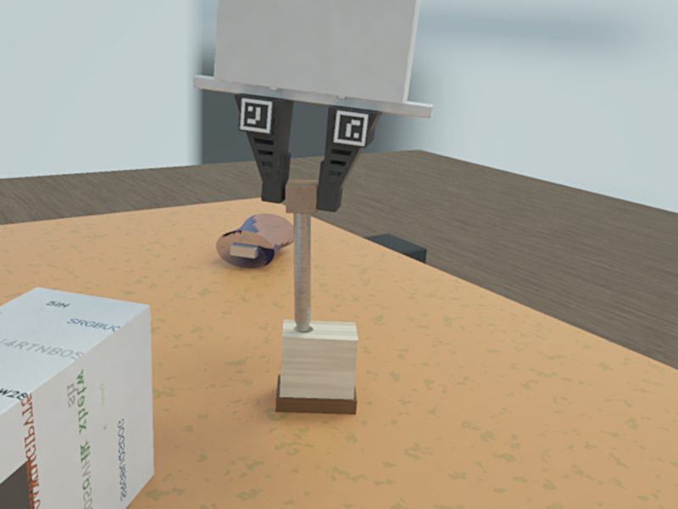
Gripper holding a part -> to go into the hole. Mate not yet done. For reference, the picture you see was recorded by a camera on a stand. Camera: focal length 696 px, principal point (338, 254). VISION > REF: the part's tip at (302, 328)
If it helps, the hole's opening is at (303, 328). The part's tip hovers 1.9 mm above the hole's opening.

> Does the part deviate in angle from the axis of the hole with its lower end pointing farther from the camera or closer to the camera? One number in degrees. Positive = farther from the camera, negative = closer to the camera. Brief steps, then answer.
Lower end at (302, 328)
50 mm back along its center line: (302, 242)
If it were straight, that would be at (307, 242)
The difference has a component of 0.1 px closer to the camera
At about 0.55 px/mm, that's 0.1 / 0.55 = 0.2 mm
Its back end leans asin(0.2 / 50) = 0° that way
So: 0
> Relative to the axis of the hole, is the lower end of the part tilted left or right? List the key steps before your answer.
Lower end at (302, 328)
50 mm back along its center line: (302, 242)
If it were straight, that would be at (307, 242)
The difference has a component of 4.9 px left
At about 1.88 px/mm, that's 4.9 / 1.88 = 2.6 mm
Its back end leans asin(2.6 / 50) = 3° that way, so its lower end points right
So: Right
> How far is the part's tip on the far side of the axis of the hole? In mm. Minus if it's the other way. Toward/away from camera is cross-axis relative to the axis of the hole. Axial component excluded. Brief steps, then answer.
Lower end at (302, 328), hole at (303, 328)
Gap along the axis ≈ 1.9 mm
Pushed straight in, it lands at (302, 331)
Its miss has a component of 2.8 px closer to the camera
Scale that way ≈ 0.74 px/mm
Offset = 2.8 / 0.74 = 3.8 mm
So: -3.8
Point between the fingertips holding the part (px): (301, 203)
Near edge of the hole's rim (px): (303, 332)
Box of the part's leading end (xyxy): [297, 326, 308, 330]
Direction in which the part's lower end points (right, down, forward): [-0.01, 0.95, 0.31]
